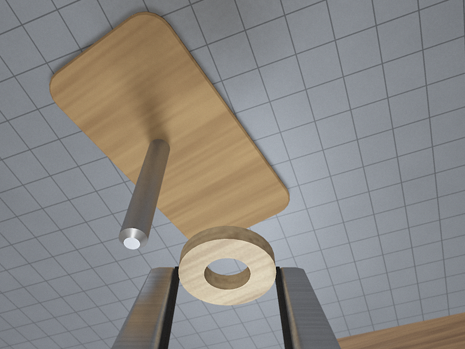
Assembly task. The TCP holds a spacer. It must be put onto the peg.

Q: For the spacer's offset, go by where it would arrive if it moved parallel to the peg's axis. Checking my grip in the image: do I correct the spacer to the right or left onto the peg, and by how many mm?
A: Left, 27 mm
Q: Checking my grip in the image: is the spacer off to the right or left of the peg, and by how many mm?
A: Right, 27 mm
